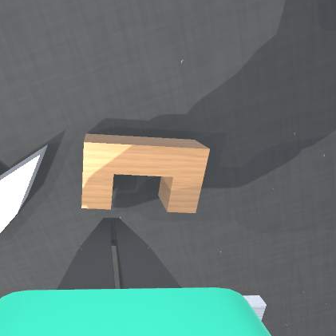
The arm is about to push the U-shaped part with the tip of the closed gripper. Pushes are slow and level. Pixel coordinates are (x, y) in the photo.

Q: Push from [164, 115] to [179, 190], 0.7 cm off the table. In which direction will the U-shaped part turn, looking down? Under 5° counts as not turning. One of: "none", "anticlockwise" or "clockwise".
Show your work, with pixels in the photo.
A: In the photo, it goes mostly down.
The center of mass is at [140, 167].
The push's line passes right of the center of mass.
Pushing down, right of the center of mass, turns it clockwise.
Answer: clockwise
